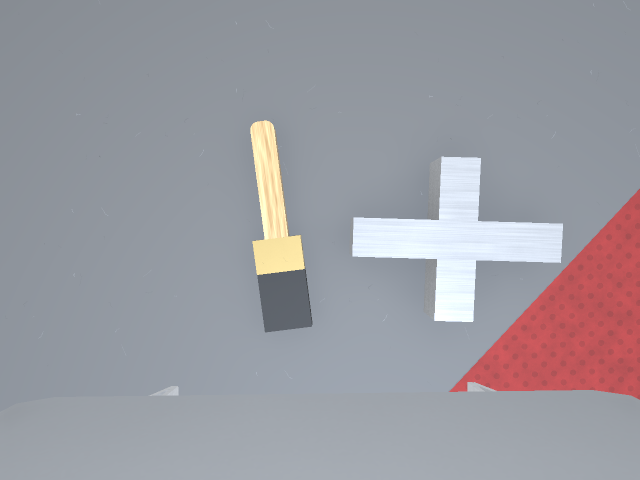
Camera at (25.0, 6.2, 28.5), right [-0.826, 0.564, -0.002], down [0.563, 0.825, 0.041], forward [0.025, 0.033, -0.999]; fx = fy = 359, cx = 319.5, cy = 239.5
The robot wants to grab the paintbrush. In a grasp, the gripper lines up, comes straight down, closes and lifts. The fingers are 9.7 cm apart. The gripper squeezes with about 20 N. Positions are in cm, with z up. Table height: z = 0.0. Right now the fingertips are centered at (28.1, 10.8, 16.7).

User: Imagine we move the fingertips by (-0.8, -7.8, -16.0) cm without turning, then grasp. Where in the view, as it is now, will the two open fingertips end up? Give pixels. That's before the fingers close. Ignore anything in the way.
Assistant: (210, 208) and (336, 206)

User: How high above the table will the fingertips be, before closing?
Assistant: 0.7 cm

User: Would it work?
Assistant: Yes.
